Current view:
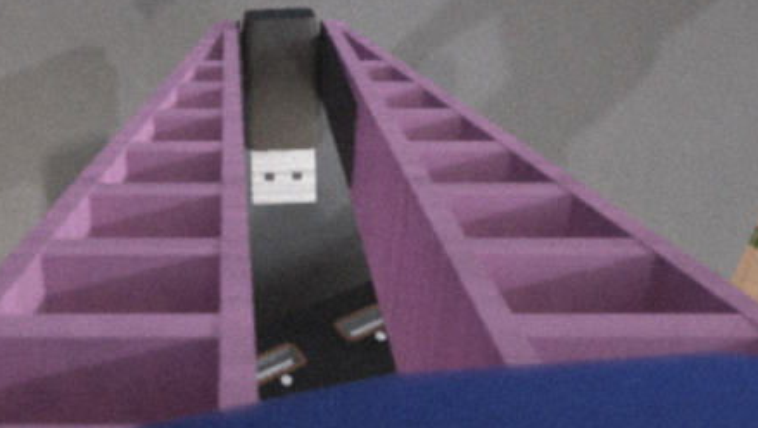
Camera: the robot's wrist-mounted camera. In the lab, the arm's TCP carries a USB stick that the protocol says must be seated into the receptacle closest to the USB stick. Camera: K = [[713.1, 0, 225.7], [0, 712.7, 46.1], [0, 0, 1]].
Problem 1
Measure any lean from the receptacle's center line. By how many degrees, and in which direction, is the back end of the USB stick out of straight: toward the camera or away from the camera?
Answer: 4.2°, away from the camera
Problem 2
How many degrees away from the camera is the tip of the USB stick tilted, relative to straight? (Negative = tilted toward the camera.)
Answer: -4.2°
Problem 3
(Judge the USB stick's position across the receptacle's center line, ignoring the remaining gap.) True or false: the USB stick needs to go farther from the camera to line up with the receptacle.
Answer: True
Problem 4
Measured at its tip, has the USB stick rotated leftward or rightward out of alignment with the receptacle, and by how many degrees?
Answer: Rightward, 3.6°
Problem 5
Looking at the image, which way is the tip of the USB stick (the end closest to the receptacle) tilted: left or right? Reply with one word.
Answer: right
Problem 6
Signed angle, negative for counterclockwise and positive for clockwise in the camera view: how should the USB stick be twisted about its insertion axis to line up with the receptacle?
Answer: -29.9°
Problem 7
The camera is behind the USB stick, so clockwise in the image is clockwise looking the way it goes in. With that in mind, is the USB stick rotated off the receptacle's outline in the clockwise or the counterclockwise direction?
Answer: It's rotated off in the clockwise direction.
